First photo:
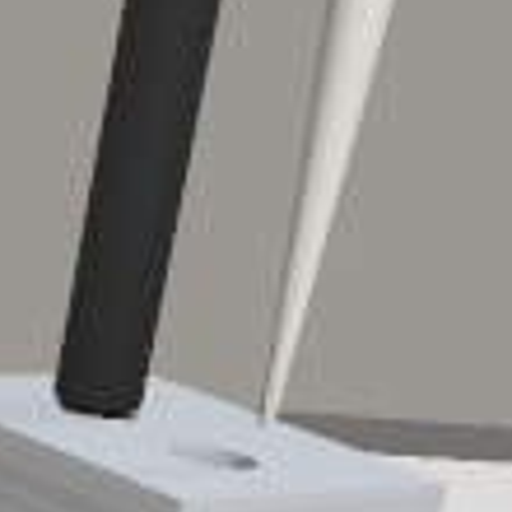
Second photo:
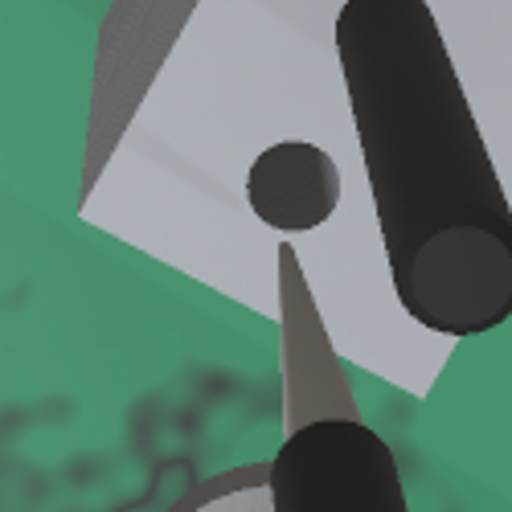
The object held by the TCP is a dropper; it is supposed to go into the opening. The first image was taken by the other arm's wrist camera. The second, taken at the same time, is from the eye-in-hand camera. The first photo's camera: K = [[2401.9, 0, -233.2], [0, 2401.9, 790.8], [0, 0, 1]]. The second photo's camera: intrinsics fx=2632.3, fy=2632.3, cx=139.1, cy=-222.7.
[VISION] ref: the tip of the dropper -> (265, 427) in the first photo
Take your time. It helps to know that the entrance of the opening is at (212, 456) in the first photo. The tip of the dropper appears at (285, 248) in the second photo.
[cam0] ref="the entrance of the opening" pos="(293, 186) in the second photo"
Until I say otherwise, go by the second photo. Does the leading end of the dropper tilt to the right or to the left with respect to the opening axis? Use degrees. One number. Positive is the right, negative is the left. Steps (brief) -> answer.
Leading end at (285, 248)
30 mm back along its center line: (315, 392)
If it were straight, that would be at (303, 392)
The difference has a component of 12.2 px to the right
At about 14.57 px/mm, that's 12.2 / 14.57 = 0.8 mm
Its tail end leans asin(0.8 / 30) = 2° that way, so its leading end points to the left
Answer: -2
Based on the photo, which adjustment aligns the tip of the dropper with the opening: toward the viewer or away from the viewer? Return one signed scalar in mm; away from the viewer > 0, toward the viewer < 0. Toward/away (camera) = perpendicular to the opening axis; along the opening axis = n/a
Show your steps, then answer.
The second photo: leading end at (285, 248), opening at (293, 186)
The first photo: leading end at (265, 427), opening at (212, 456)
Let g be the gap along the axis, d the offset away from the second photo's camera, and s the offset to the right in the second photo
s ≈ -1.4 mm
In the second photo it looks 4.8 mm out along the axis: 0.31 g + 0.95 d + 0.01 s = 4.8
In the first photo it looks 3.2 mm out along the axis: 0.98 g - 0.02 d + 0.21 s = 3.2
Solving: g = 3.6 mm, d = 3.9 mm
Answer: -3.9
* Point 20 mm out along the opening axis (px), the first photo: (262, 220)
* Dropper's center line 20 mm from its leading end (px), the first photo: (318, 184)
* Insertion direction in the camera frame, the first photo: [-0.13, 0.92, 0.37]
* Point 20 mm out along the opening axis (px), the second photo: (305, 269)
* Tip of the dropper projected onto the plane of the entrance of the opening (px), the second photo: (283, 234)
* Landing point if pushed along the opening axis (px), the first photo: (256, 468)
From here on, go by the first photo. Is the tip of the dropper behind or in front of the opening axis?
In front
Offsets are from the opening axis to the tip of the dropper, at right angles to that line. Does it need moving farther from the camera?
Yes.
